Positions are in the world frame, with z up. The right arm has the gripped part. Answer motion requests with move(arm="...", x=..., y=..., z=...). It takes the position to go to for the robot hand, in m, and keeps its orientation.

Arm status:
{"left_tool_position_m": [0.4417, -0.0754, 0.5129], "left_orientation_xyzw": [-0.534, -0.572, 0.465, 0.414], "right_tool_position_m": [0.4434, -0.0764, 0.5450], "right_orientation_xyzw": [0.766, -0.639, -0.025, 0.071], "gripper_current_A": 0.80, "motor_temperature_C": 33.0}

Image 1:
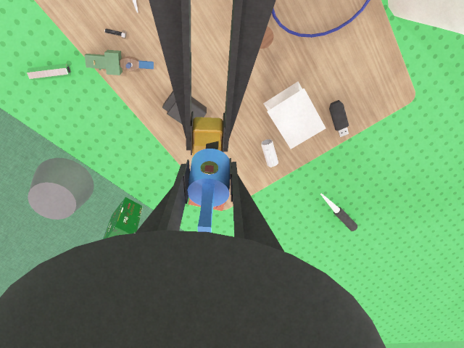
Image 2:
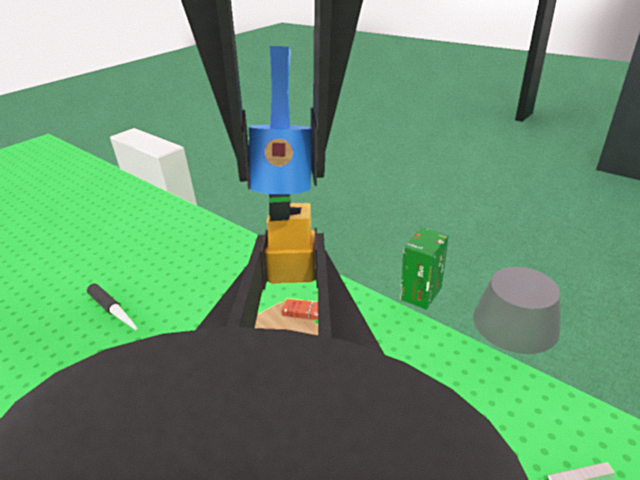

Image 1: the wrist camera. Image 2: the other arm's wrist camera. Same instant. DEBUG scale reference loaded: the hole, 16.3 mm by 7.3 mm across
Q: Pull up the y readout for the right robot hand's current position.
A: -0.0764 m
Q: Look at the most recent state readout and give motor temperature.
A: 33.0 C
